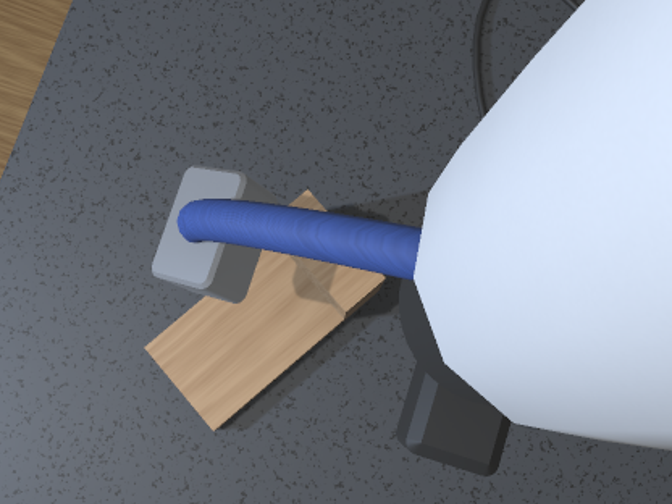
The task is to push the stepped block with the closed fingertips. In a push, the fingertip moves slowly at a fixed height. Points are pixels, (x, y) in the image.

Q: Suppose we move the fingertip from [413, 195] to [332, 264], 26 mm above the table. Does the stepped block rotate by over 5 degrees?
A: No
